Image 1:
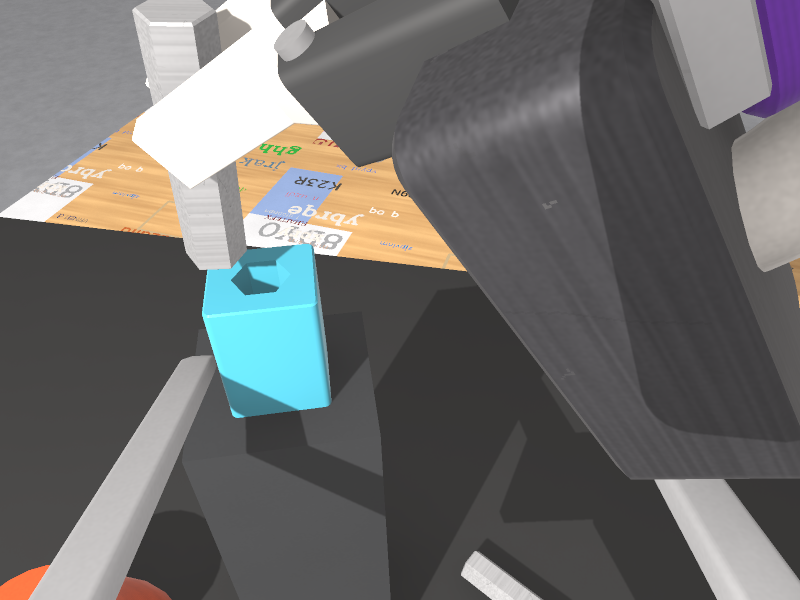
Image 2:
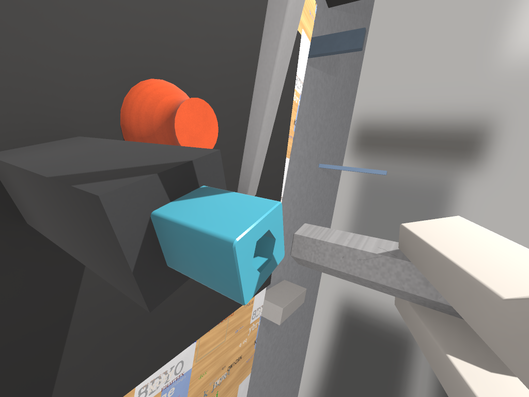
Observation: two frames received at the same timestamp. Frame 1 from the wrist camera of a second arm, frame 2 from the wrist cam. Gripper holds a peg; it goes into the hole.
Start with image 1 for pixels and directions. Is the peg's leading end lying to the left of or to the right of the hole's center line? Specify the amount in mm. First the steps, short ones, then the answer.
Tip at (217, 252), hole at (260, 277)
Gap along the axis ≈ 7.0 mm
Pushed straight in, it lands at (224, 281)
Its miss has a component of 36.3 px to the left
Scale that way ≈ 5.15 px/mm
Offset = 36.3 / 5.15 = 7.0 mm
Answer: Left, 7.0 mm

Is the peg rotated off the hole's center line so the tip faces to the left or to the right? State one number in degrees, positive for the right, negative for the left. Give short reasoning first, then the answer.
Tip at (217, 252)
30 mm back along its center line: (192, 112)
If it were straight, that would be at (178, 103)
The difference has a component of 12.2 px to the right
At about 6.52 px/mm, that's 12.2 / 6.52 = 1.9 mm
Its rear end leans asin(1.9 / 30) = 4° that way, so its tip points to the left
Answer: -4

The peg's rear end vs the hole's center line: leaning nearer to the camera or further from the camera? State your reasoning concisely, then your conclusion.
If it were straight, the peg would be seen about 55° from end-on
It's seen about 48° from end-on
Its rear end leans 55 - 48 = 7° nearer to the camera, so its tip points further from the camera
Answer: Nearer

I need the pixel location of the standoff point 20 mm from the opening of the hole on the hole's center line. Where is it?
(242, 190)

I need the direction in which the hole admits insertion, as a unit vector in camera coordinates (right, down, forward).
[0.02, 0.75, 0.66]

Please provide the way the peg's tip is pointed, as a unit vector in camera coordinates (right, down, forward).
[-0.08, 0.68, 0.73]

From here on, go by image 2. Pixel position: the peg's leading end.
(300, 243)

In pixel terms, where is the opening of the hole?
(264, 251)

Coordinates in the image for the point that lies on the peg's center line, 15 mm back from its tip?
(356, 258)

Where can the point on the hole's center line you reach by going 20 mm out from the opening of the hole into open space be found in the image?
(340, 277)

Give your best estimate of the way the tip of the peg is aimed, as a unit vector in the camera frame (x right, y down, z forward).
[-0.78, -0.12, 0.61]

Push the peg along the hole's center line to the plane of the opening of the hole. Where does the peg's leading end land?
(277, 236)

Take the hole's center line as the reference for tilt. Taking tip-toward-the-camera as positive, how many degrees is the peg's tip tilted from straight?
-8 degrees

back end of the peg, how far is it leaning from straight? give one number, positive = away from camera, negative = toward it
-8°
